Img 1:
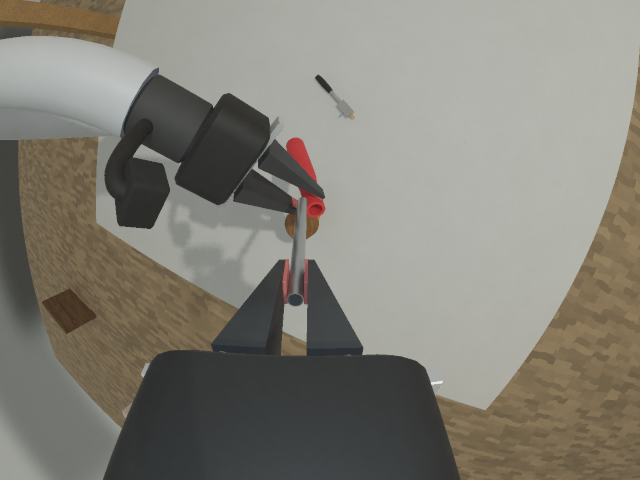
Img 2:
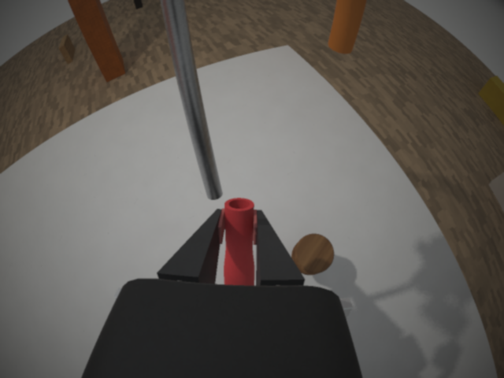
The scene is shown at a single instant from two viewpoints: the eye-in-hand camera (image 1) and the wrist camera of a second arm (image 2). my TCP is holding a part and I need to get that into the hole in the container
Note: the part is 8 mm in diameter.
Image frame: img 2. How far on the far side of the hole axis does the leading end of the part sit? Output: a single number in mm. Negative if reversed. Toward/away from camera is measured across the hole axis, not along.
-28
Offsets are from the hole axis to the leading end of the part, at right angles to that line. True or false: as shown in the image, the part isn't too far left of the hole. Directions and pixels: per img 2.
False
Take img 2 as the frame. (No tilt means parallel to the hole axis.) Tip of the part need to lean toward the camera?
Yes
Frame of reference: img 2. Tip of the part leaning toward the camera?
No
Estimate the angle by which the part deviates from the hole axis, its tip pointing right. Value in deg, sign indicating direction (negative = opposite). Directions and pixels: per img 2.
+8.4
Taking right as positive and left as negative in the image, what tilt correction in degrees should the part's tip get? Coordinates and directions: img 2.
-8.4°
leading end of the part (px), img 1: (302, 201)
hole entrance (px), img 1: (315, 209)
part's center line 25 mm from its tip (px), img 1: (301, 212)
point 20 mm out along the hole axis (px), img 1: (319, 223)
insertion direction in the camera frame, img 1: [-0.20, -0.69, 0.69]
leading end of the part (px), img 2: (214, 194)
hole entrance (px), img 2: (239, 203)
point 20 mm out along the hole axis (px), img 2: (239, 174)
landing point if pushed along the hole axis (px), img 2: (216, 227)
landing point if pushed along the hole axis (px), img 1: (299, 188)
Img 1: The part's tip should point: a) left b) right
a
